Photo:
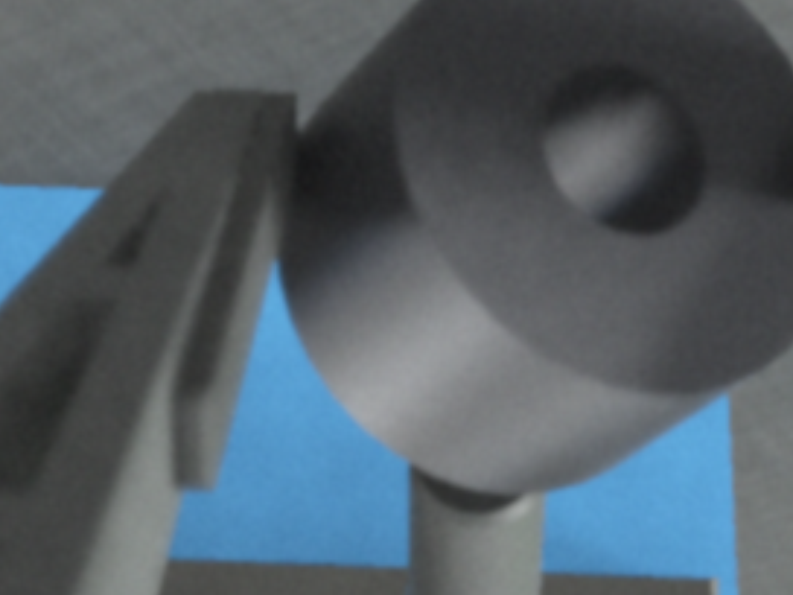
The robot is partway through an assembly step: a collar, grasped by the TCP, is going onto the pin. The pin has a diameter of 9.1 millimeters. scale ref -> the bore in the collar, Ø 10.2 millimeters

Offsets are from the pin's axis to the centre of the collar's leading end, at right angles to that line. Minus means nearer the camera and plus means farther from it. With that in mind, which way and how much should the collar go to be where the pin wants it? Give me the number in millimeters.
+1.3 mm
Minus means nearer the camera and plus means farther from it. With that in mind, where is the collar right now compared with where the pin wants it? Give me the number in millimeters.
-1.3 mm
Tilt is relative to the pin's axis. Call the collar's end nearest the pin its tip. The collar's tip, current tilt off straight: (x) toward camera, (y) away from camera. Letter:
y
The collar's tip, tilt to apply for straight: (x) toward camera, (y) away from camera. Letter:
x
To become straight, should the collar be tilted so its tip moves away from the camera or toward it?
It should be tilted so its tip moves toward the camera.
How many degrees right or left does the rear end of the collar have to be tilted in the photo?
25° left.
